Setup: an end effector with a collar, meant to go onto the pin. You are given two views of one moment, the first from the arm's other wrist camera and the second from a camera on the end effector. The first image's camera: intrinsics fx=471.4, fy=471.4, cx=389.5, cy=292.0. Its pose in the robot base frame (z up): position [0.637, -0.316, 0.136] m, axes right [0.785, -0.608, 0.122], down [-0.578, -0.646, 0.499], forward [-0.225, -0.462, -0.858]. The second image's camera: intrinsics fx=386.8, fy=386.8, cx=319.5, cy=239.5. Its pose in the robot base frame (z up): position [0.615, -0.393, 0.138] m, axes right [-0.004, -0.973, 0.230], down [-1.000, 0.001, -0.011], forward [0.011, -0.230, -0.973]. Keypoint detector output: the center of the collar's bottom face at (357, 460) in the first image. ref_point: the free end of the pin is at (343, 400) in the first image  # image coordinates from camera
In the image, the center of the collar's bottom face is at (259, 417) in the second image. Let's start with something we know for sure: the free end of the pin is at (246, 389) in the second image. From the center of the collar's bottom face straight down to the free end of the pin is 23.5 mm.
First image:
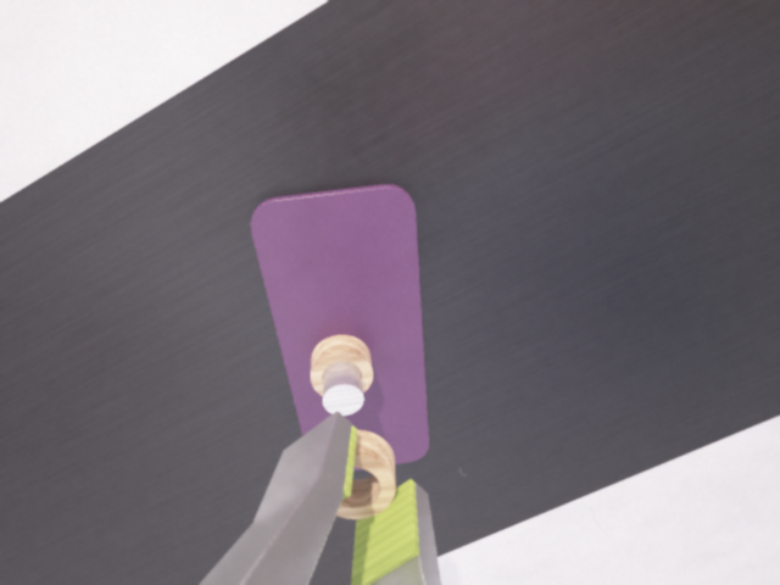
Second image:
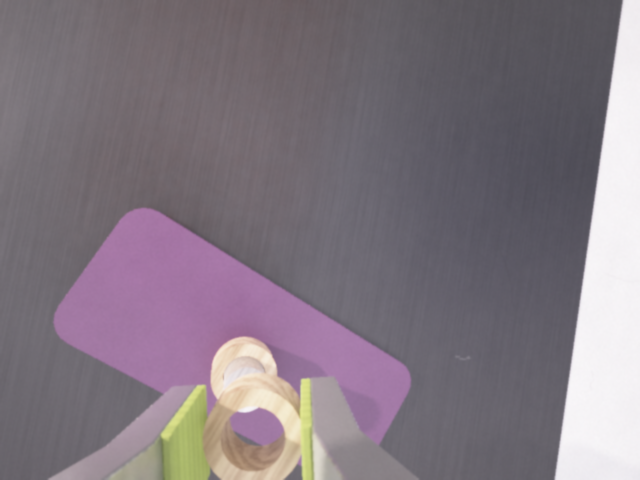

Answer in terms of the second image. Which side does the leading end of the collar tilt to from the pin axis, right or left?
right

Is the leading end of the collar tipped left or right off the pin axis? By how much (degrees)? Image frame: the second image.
right, 11°

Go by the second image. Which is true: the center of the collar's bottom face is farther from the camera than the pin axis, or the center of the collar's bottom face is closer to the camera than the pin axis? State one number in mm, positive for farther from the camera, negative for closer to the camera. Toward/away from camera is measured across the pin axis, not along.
-2

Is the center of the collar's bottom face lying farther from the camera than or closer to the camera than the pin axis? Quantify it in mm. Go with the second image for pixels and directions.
closer, 2 mm

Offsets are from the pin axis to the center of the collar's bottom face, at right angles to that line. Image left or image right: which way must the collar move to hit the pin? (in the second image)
Image left

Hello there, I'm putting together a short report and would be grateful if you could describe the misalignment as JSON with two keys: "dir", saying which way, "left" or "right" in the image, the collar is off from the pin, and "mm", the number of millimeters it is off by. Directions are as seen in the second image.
{"dir": "right", "mm": 2}

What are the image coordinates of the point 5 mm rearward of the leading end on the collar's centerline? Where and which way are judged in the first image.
(355, 474)

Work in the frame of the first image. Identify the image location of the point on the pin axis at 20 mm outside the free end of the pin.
(346, 450)

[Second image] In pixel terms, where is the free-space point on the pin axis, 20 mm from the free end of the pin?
(249, 420)

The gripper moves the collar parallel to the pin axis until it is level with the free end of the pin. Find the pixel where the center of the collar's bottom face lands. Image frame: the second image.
(252, 381)

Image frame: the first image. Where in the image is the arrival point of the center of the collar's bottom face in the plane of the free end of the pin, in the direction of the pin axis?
(352, 400)
